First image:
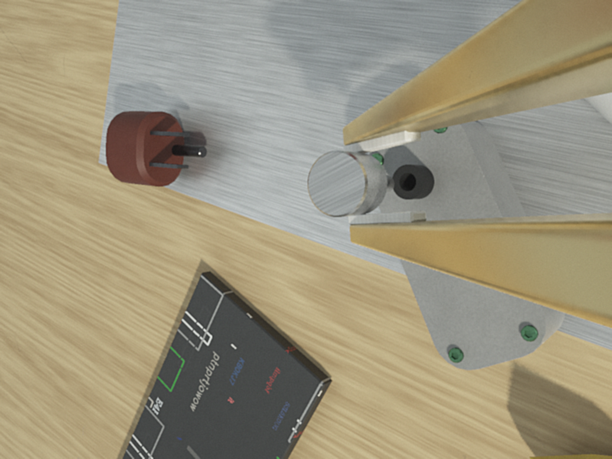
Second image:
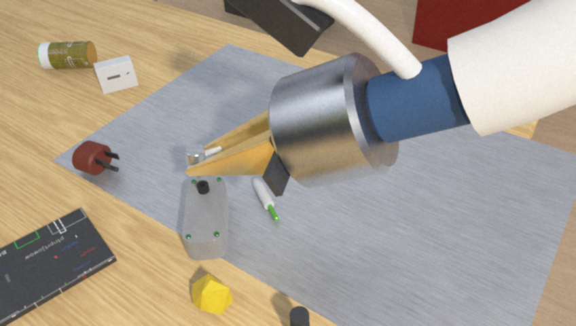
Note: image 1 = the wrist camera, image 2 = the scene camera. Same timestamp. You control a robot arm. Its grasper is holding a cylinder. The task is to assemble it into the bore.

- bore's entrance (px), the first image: (407, 182)
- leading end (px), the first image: (386, 184)
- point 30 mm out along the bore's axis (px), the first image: (353, 181)
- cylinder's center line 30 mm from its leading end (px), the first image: (338, 183)
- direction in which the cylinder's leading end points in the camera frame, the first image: [0.48, -0.07, 0.87]
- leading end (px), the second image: (197, 176)
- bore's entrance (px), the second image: (202, 184)
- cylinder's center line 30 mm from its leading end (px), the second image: (195, 150)
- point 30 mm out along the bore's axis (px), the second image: (196, 157)
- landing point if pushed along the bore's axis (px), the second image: (199, 184)
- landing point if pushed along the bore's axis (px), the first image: (400, 184)

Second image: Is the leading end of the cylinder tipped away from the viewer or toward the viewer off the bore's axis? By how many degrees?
away, 4 deg

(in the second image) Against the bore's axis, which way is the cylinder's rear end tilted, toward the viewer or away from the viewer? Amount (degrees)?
toward, 4 deg

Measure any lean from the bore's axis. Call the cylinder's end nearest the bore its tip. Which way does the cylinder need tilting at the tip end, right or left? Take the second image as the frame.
Right

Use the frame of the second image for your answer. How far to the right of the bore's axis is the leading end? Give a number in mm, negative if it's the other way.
-2.2

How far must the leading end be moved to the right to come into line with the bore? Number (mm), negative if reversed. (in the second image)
2.2
